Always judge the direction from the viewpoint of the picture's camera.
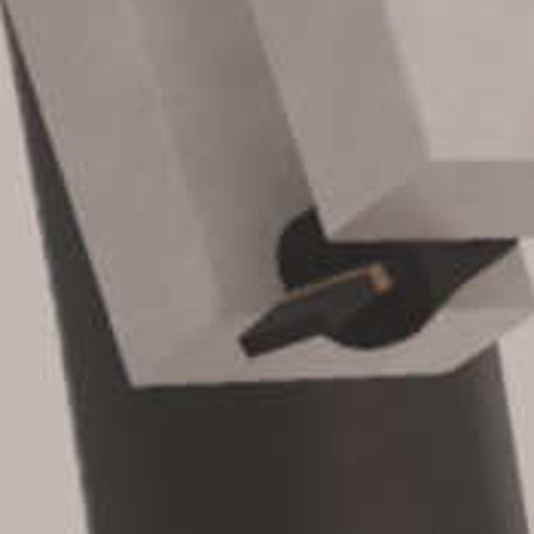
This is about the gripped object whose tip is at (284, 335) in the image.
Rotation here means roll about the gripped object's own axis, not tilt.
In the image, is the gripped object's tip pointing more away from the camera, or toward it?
toward
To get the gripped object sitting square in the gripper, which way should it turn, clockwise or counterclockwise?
counterclockwise
